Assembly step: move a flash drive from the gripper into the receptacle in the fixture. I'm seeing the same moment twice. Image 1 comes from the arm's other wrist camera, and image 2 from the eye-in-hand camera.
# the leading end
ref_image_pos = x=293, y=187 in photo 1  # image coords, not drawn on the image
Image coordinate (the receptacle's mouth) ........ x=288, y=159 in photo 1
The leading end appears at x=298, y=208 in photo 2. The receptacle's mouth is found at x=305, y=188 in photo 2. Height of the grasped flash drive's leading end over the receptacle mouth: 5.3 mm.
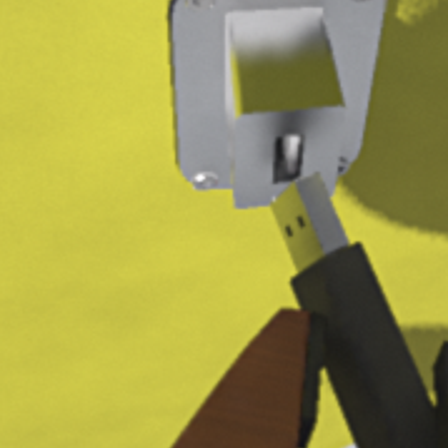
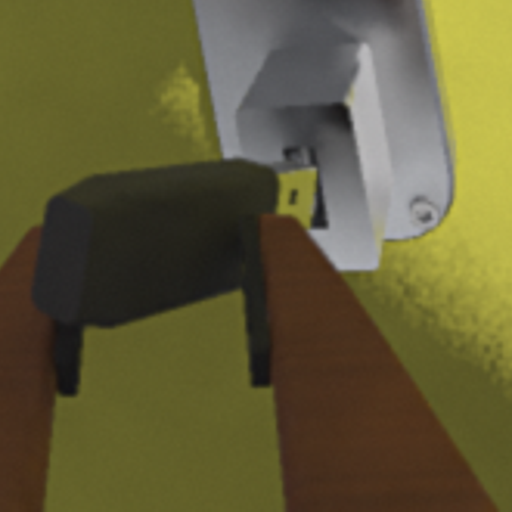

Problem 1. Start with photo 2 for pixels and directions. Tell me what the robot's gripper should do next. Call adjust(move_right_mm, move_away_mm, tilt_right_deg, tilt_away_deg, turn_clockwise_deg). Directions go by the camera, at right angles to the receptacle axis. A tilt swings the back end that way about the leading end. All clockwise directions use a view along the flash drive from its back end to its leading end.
adjust(0.1, -0.1, 26, 13, -12)
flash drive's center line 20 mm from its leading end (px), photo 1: x=345, y=311
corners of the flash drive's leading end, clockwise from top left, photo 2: x=290, y=159, x=318, y=167, x=306, y=259, x=278, y=249
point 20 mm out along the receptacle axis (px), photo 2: x=277, y=270
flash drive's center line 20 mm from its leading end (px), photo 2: x=213, y=226
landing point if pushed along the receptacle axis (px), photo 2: x=305, y=188
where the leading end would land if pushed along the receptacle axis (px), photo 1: x=288, y=159
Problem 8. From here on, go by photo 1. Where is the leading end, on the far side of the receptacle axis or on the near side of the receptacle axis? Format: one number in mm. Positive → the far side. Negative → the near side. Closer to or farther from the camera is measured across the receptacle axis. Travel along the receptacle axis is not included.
0.0
